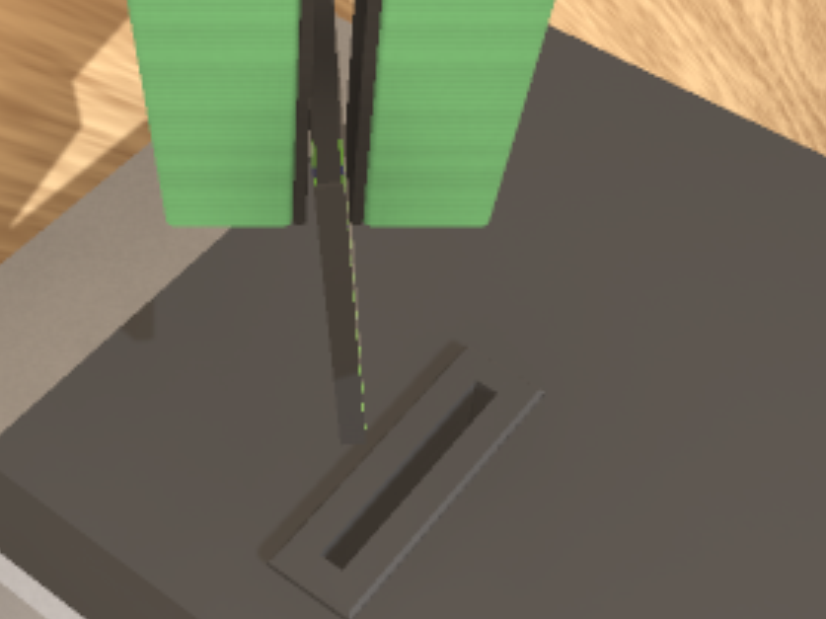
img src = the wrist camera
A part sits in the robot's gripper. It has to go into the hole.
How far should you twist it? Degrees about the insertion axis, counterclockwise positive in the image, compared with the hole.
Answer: -39

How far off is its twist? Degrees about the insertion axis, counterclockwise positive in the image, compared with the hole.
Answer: +39

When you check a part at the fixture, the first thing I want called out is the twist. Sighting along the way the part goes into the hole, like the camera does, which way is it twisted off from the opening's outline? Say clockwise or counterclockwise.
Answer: counterclockwise

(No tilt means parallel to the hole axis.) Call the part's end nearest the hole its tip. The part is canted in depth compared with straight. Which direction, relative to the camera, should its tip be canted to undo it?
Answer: Toward the camera

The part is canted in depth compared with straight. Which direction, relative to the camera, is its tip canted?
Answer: Away from the camera

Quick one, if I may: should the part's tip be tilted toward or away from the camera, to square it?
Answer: Toward

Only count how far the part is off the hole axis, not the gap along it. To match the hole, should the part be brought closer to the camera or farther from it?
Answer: Closer

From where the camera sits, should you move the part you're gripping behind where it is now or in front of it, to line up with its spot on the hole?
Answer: In front

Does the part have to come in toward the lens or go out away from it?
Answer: in

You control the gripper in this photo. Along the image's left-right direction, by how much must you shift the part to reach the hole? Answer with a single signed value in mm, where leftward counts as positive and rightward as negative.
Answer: -7.1 mm

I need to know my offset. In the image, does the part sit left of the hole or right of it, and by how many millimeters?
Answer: Left of it, 7.1 mm

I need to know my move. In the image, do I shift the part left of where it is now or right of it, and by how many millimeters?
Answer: Right of it, 7.1 mm

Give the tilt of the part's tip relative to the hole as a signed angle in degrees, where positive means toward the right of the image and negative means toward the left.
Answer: +6°
